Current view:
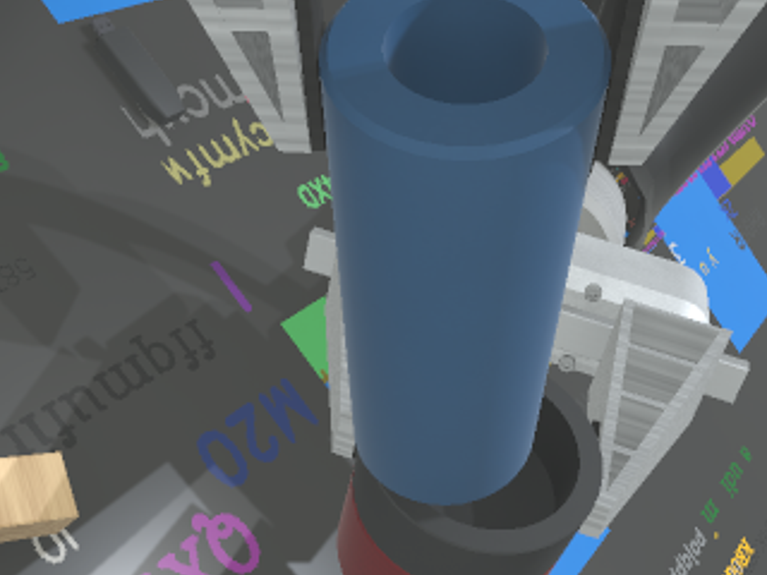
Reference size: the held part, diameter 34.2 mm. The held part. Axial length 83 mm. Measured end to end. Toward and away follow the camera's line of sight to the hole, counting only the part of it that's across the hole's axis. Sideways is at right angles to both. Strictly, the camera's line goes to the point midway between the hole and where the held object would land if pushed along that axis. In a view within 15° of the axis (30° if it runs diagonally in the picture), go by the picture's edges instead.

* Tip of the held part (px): (443, 424)
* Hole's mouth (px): (486, 445)
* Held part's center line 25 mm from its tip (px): (447, 346)
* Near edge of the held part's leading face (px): (413, 500)
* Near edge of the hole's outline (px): (456, 521)
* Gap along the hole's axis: 3.5 mm
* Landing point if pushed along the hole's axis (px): (439, 435)
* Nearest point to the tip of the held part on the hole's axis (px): (490, 435)
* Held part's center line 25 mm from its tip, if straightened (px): (475, 339)

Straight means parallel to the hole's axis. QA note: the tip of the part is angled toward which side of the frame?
Right

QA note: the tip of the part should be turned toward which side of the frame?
Left

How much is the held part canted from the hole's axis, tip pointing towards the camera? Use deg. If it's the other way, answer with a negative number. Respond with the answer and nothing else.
-7

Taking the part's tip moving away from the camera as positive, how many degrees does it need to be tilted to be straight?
-7°
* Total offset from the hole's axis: 9.2 mm
